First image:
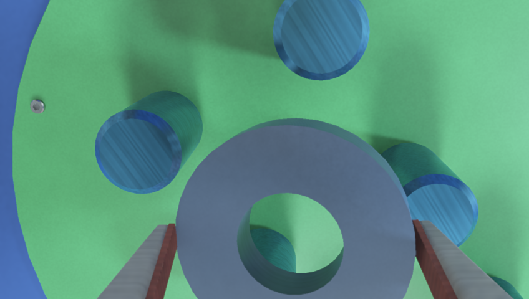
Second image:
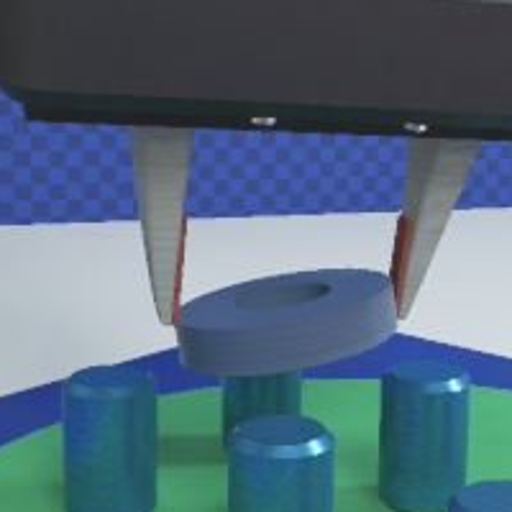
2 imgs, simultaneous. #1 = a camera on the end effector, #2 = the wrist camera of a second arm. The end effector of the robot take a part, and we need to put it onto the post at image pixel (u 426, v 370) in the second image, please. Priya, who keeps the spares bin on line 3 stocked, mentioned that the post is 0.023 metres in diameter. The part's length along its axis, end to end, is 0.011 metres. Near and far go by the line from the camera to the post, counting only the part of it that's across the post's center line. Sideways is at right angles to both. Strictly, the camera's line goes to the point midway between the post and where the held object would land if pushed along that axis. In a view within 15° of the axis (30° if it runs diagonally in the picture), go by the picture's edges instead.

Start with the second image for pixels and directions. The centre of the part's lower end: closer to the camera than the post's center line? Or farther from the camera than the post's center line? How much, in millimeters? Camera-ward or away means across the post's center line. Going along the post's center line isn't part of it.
closer, 10.9 mm
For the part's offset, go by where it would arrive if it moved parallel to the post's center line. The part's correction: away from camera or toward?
Away from the camera.
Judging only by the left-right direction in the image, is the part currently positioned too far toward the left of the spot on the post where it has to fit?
Yes
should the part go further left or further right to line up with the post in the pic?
further right
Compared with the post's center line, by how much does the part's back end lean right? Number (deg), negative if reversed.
-10
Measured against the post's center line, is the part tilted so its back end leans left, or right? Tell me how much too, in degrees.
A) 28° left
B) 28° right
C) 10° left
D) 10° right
C
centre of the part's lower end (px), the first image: [296, 227]
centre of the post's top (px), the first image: [435, 218]
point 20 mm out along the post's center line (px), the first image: [461, 255]
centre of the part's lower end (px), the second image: [290, 340]
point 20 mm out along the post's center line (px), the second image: [429, 294]
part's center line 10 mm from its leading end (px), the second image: [283, 301]
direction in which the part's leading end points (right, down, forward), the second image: [0.15, 0.97, 0.17]
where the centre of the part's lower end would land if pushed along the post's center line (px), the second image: [289, 380]
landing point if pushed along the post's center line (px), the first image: [296, 211]
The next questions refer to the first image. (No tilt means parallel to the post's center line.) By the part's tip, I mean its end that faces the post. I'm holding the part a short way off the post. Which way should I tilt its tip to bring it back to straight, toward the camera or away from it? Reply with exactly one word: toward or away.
toward
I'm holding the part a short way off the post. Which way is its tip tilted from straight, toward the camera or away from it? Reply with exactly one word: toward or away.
away
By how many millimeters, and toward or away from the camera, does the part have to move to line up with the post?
14.3 mm away from the camera.
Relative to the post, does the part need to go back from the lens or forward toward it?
Back from the lens, 14.3 mm.
